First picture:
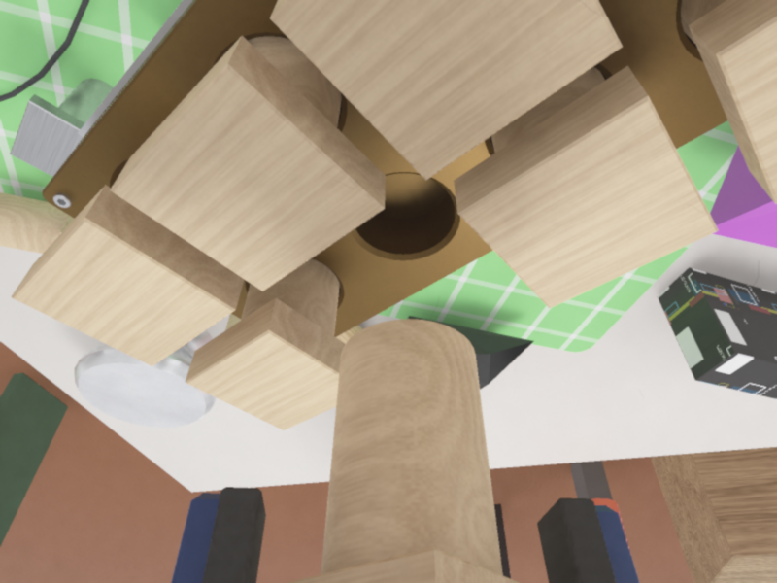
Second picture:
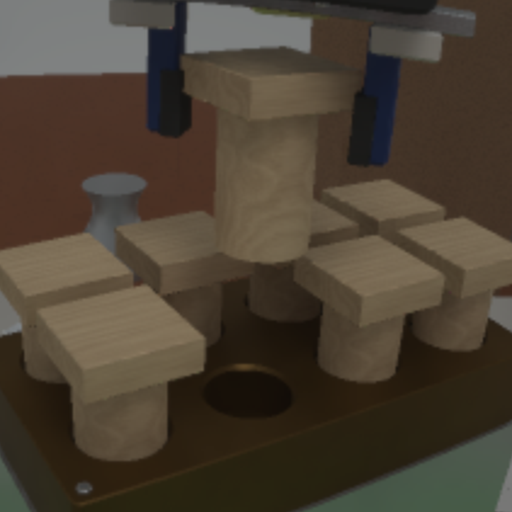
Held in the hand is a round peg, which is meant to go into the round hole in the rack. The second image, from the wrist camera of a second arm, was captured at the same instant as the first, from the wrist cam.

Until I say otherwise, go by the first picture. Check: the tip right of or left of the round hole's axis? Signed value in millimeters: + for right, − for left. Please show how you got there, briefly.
Tip at (407, 361), round hole at (403, 219)
Gap along the axis ≈ 54.5 mm
Pushed straight in, it lands at (405, 210)
Its miss has a component of 2.1 px right
Scale that way ≈ 3.33 px/mm
Offset = 2.1 / 3.33 = 0.6 mm
Answer: 0.6

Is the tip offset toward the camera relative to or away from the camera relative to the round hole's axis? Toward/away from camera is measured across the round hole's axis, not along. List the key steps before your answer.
The first picture: tip at (407, 361), round hole at (403, 219)
The second picture: tip at (261, 242), round hole at (248, 390)
Let g be the gap along the axis, d the offset away from the first picture's camera, and s the offset to the right in the first picture
s ≈ 0.6 mm
In the first picture it looks 31.9 mm out along the axis: 0.64 g + 0.77 d = 31.9
In the second picture it looks 47.4 mm out along the axis: 0.83 g - 0.55 d - 0.04 s = 47.4
Solving: g = 54.5 mm, d = -3.9 mm
Answer: toward

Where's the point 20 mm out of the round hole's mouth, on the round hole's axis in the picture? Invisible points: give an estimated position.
(404, 266)

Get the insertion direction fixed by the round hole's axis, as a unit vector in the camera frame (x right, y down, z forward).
[0.02, -0.74, 0.68]

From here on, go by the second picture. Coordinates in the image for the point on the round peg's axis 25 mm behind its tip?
(265, 169)

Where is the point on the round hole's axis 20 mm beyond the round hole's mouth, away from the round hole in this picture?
(252, 340)

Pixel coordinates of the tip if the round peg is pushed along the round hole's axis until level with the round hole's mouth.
(251, 384)
